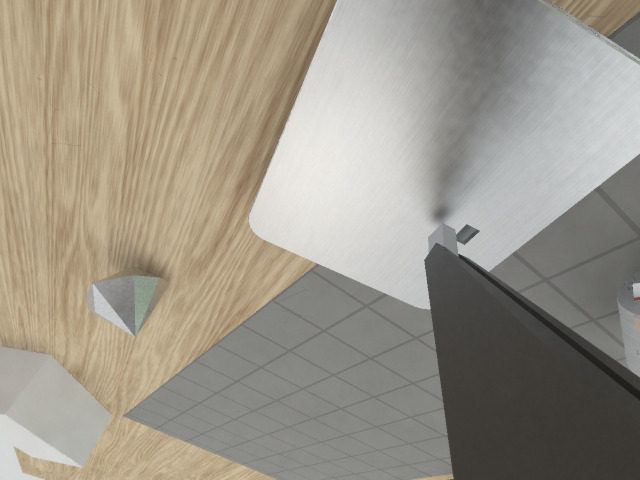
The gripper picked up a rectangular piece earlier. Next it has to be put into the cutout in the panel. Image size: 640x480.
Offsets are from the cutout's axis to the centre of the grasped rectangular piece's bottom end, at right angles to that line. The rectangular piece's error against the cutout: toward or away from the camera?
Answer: Toward
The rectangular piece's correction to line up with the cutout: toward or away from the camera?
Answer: Away
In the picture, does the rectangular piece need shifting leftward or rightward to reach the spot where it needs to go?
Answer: It needs shifting rightward.
